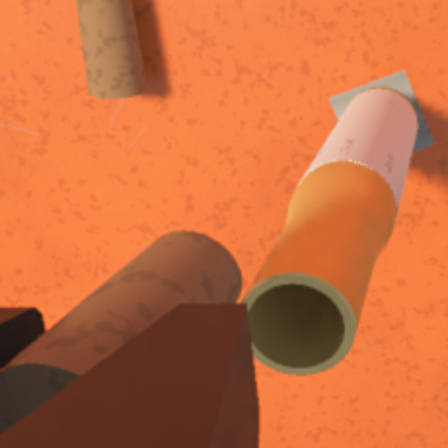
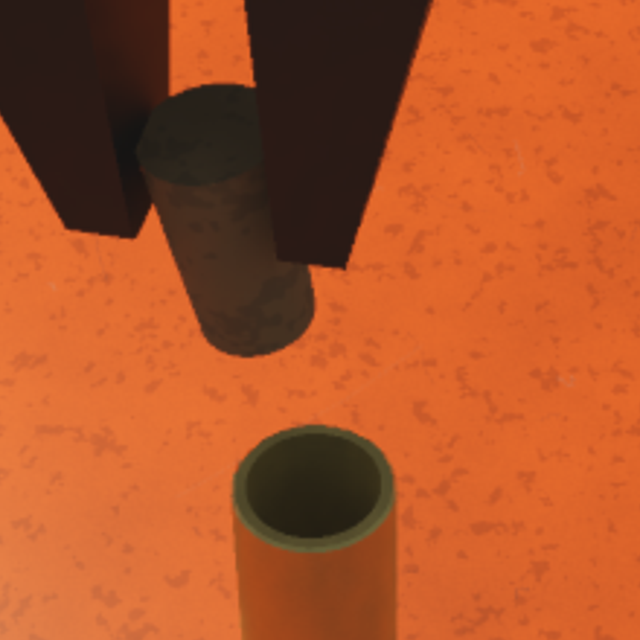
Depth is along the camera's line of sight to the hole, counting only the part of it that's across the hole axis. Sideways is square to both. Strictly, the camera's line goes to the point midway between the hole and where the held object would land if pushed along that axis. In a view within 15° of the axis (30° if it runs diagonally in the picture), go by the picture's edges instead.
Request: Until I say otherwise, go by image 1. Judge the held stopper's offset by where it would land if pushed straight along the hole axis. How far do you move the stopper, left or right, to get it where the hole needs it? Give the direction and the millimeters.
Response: 16.0 mm right
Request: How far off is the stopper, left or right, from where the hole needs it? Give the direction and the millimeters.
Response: 16.0 mm left
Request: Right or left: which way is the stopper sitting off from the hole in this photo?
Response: left
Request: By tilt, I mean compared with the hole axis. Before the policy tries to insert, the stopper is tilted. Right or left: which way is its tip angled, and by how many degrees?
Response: Right, 4 degrees
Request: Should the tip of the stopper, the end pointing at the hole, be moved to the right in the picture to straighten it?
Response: No
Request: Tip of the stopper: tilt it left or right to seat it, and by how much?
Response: Left by 4°
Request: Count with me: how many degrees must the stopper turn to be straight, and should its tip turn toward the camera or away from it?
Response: 8 degrees, away from the camera.
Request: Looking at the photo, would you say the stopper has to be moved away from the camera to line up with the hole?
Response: Yes
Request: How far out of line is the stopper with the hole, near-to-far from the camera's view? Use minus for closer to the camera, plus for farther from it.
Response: -7.3 mm
